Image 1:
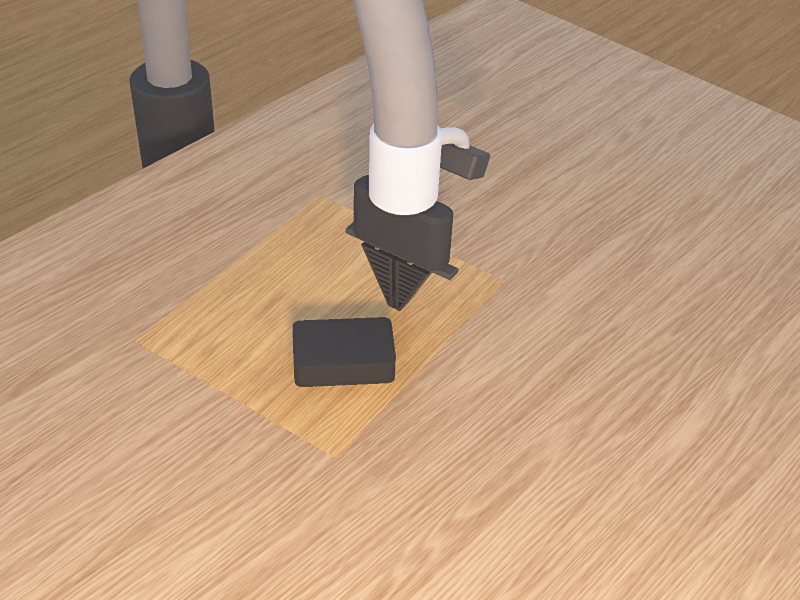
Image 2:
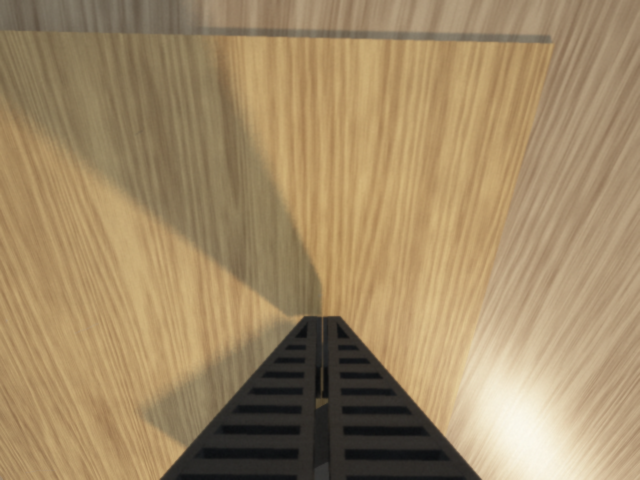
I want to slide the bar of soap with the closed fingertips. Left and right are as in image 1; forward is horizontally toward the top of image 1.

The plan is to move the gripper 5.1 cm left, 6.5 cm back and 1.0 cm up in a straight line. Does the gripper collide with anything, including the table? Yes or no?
Yes
